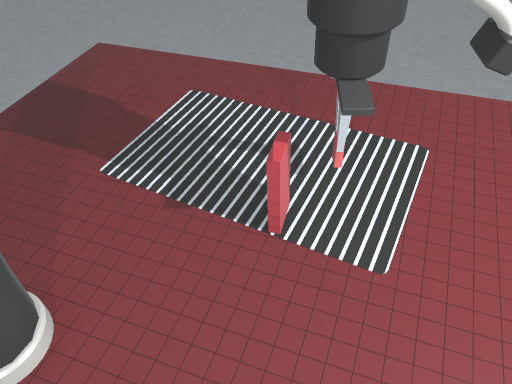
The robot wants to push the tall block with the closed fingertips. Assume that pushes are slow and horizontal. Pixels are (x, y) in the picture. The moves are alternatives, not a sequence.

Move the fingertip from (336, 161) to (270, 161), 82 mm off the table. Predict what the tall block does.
It starts to tip over.

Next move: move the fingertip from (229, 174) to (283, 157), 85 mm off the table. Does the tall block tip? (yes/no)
yes
